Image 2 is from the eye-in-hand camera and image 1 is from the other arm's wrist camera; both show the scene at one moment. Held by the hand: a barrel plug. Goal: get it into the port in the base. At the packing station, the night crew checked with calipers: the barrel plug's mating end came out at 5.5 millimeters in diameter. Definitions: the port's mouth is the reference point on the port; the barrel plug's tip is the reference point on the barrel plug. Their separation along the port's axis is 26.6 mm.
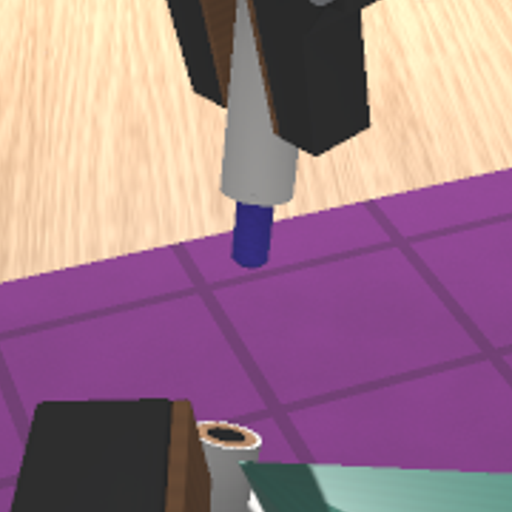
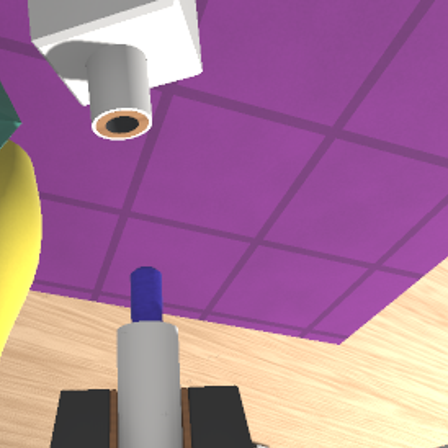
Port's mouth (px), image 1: [226, 435]
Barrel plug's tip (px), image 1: [249, 263]
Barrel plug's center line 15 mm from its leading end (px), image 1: [259, 165]
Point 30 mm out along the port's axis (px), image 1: [263, 244]
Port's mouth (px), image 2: [122, 124]
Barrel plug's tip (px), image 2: [145, 270]
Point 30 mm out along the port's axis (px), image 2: [137, 291]
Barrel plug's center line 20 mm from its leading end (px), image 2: [148, 382]
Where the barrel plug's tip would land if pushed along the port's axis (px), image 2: [132, 122]
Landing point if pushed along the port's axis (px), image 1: [216, 431]
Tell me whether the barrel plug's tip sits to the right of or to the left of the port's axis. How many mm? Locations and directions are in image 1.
1.5 mm left
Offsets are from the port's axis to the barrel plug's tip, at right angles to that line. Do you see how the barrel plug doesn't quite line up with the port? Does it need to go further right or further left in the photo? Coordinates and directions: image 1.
It needs to go further right.
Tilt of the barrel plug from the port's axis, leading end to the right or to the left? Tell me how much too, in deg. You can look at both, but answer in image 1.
4.5° right
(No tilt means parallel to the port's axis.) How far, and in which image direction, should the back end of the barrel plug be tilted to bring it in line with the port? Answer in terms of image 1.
4.5° to the right
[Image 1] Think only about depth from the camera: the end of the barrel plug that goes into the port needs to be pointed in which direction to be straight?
Toward the camera
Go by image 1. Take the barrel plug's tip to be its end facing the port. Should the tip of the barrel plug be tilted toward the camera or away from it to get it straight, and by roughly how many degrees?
Toward the camera, 8.7°
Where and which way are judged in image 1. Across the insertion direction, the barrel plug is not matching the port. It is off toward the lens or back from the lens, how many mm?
Back from the lens, 1.0 mm.
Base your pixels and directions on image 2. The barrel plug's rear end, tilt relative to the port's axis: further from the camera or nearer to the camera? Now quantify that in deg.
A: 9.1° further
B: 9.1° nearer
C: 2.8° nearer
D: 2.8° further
B
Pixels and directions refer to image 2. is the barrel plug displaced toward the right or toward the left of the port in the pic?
toward the right
